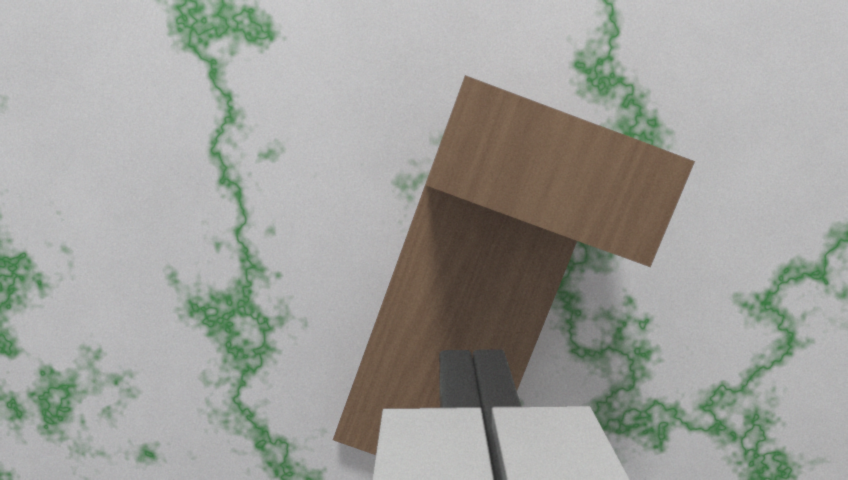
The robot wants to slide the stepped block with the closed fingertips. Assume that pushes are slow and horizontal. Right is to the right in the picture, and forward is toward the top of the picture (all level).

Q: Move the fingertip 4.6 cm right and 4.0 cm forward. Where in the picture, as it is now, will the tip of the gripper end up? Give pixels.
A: (660, 226)

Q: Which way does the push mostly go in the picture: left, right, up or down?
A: right

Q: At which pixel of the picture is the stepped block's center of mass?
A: (496, 243)

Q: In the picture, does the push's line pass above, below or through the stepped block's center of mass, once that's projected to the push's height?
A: Below it

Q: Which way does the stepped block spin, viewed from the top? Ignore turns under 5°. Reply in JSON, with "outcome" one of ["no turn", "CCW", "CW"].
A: {"outcome": "CCW"}

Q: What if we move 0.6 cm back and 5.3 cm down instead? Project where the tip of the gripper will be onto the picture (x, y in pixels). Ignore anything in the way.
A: (459, 343)

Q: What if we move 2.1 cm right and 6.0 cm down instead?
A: (516, 320)

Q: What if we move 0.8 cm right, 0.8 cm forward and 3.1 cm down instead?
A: (490, 318)

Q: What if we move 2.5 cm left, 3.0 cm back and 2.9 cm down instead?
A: (382, 440)

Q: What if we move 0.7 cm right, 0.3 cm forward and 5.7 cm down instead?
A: (479, 313)

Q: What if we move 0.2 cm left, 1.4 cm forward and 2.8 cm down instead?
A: (457, 304)

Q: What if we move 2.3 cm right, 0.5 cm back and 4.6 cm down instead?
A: (529, 346)
